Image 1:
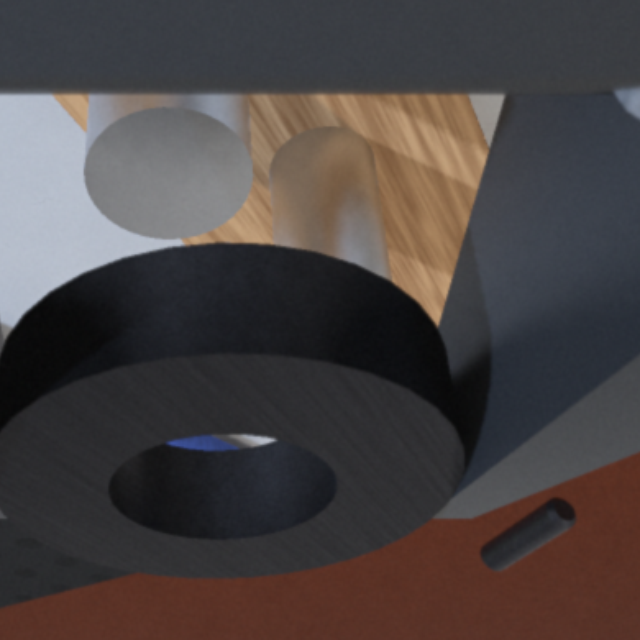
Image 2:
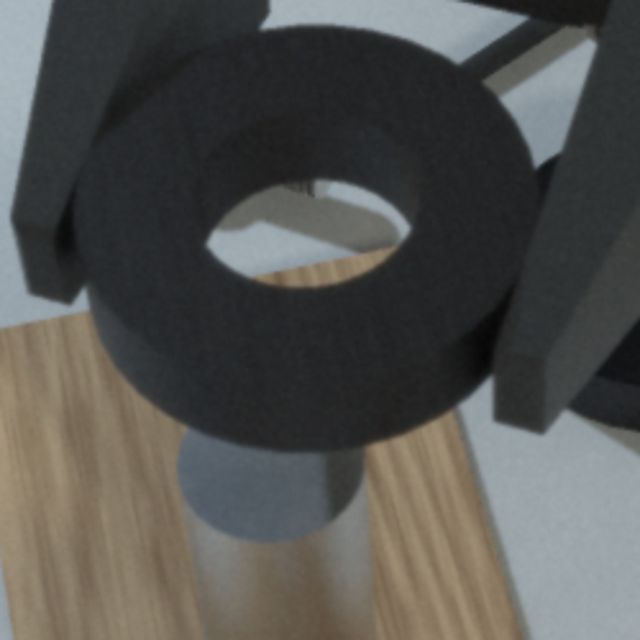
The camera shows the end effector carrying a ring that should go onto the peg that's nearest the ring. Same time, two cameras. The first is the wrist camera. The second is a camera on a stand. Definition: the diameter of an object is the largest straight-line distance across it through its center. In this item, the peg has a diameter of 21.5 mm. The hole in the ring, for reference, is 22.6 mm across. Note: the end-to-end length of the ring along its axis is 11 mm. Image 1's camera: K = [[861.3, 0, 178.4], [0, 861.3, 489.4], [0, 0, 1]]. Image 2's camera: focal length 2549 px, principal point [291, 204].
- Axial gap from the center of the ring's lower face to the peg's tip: 35 mm
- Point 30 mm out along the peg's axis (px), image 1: [167, 373]
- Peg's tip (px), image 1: [168, 179]
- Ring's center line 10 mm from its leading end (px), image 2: [306, 204]
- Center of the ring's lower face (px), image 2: [311, 265]
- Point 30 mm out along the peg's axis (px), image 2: [252, 304]
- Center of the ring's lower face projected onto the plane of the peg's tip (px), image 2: [326, 452]
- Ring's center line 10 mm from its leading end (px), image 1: [221, 480]
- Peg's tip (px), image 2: [271, 461]
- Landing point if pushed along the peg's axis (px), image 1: [213, 159]
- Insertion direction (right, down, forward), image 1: [0.00, -0.89, 0.46]
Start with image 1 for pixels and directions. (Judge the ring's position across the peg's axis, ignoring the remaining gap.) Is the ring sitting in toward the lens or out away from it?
in
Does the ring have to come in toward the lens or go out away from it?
out
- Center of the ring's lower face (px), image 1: [219, 396]
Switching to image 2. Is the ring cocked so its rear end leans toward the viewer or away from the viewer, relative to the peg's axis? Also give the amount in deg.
0°
